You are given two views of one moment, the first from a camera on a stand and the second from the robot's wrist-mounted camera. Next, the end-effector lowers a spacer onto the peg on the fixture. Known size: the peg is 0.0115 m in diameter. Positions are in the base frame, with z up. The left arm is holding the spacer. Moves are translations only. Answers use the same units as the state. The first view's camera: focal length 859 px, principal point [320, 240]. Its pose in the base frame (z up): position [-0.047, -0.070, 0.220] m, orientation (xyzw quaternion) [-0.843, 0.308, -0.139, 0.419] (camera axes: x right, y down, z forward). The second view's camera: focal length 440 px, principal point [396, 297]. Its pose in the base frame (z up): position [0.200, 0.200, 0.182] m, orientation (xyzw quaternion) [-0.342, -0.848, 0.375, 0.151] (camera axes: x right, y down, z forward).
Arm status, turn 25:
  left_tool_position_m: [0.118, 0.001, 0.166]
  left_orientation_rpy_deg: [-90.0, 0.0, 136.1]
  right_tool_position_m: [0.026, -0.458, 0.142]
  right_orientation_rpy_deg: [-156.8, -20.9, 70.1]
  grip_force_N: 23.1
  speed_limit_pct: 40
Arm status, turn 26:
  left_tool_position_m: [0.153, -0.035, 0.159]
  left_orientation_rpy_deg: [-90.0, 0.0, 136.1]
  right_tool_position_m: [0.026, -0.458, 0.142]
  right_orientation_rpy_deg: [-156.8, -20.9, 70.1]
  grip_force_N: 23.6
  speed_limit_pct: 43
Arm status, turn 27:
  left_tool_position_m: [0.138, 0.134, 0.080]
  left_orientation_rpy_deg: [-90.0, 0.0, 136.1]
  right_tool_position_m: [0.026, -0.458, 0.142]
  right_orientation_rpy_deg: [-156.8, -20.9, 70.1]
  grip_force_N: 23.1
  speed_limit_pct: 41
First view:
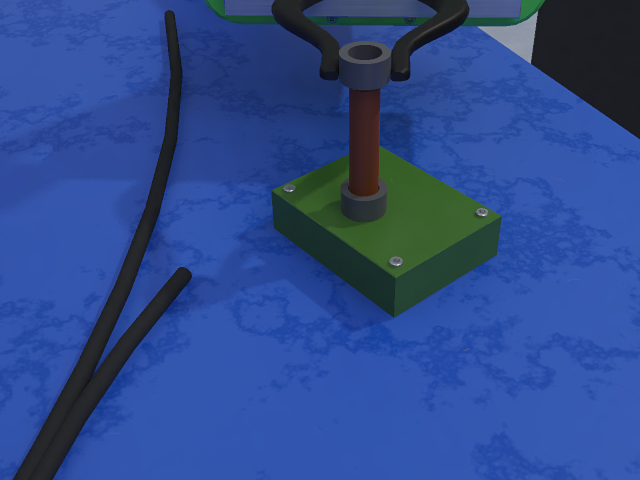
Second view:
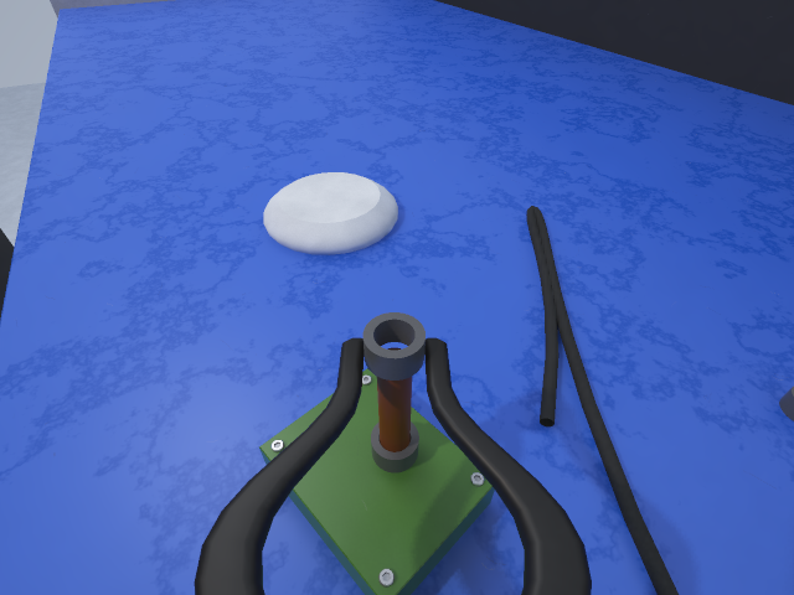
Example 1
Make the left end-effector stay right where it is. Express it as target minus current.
[0.000, 0.000, 0.000]
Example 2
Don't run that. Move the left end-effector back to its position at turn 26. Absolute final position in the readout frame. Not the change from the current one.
[0.153, -0.035, 0.159]
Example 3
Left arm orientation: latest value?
[-90.0, 0.0, 136.1]
